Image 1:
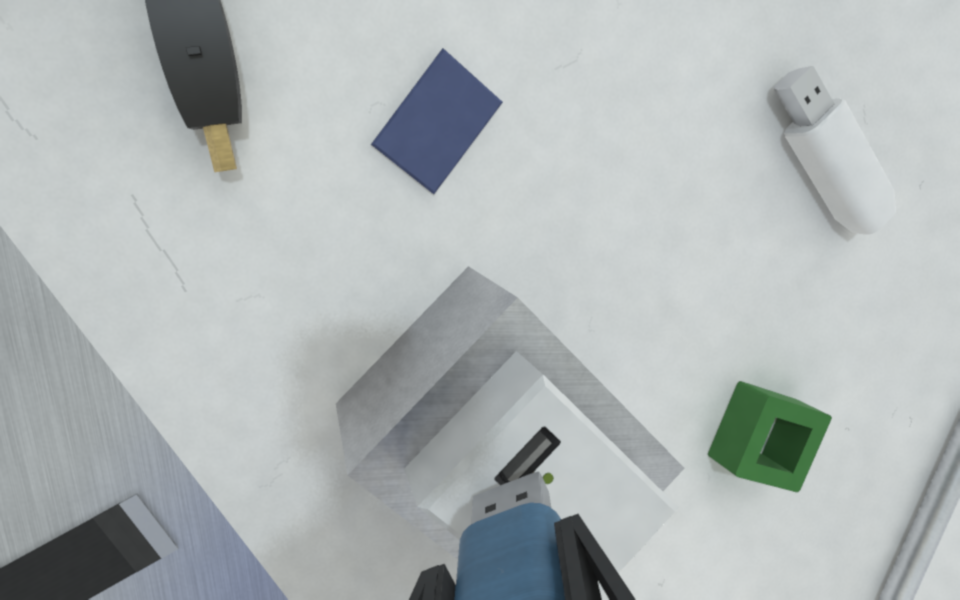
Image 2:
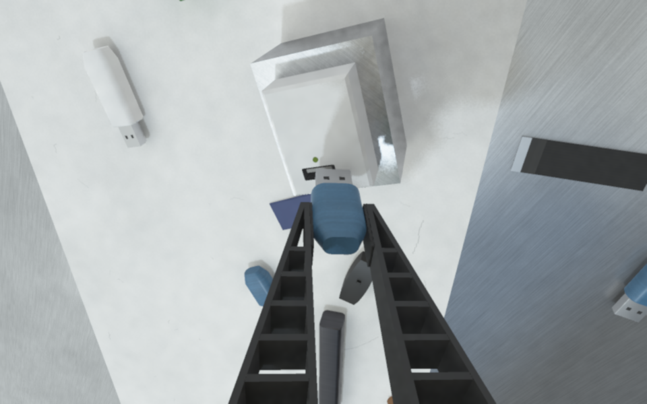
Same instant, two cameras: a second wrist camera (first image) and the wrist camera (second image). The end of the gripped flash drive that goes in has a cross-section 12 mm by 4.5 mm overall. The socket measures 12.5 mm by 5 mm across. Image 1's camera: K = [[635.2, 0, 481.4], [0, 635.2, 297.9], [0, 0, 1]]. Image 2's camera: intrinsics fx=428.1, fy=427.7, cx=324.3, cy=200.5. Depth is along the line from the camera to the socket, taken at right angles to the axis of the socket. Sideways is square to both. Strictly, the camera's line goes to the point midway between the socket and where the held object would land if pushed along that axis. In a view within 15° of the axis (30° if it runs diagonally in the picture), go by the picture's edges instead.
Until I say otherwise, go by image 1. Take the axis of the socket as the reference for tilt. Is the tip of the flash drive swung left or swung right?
It's swung right.
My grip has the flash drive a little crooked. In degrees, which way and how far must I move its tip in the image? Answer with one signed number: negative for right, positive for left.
15.7°
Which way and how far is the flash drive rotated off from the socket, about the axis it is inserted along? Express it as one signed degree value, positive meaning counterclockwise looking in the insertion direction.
-19.7°
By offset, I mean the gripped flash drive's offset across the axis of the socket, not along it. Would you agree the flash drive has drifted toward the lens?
No
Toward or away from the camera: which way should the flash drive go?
Toward the camera
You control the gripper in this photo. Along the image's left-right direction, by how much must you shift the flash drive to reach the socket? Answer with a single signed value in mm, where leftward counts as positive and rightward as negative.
-5.6 mm
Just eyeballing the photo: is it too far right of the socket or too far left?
It's too far left.
